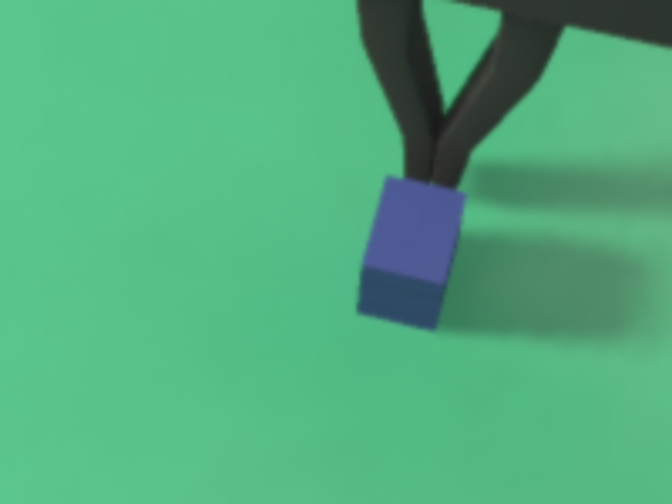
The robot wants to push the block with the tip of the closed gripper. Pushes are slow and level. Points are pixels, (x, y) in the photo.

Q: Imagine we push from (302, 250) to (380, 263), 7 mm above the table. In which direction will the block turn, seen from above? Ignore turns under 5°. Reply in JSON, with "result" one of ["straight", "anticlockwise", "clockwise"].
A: {"result": "straight"}
